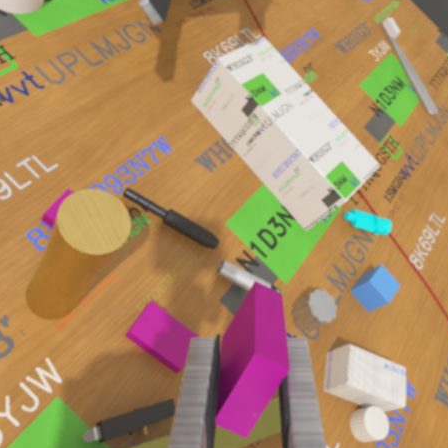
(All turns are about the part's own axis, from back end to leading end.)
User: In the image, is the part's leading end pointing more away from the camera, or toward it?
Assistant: away
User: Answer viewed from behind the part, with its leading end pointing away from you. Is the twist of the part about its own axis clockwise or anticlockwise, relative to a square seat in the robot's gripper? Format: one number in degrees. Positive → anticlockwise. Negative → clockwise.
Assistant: -28
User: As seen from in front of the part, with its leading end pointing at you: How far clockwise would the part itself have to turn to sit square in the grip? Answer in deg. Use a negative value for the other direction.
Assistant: 28
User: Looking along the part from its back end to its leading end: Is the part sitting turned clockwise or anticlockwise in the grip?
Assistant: clockwise
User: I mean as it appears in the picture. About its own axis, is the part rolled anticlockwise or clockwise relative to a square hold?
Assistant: clockwise
